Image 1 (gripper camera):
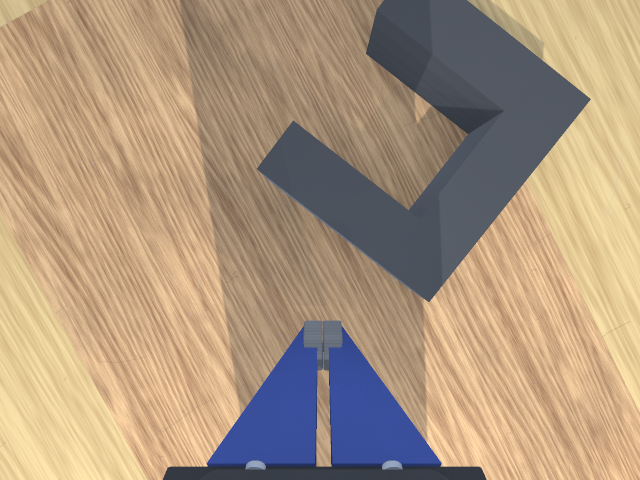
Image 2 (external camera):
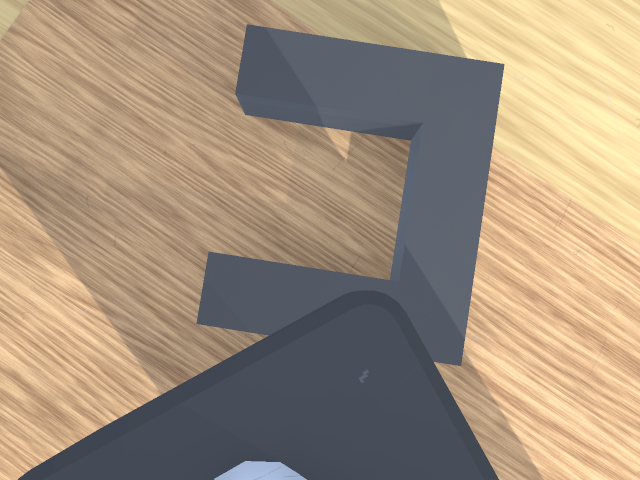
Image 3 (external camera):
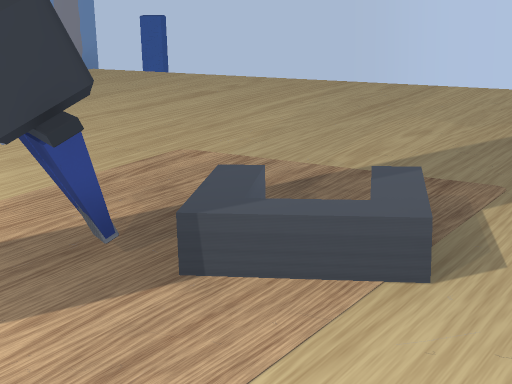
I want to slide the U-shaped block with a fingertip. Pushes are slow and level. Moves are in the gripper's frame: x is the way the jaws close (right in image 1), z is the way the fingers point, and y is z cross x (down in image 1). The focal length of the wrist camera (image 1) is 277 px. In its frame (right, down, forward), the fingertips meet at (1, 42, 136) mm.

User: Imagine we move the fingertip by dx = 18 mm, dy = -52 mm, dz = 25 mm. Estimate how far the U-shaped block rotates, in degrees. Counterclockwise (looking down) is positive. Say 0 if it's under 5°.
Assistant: -6

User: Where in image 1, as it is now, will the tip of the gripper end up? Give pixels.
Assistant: (359, 207)

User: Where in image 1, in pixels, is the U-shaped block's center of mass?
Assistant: (424, 155)

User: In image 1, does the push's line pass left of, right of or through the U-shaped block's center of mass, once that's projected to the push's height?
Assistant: Left of it
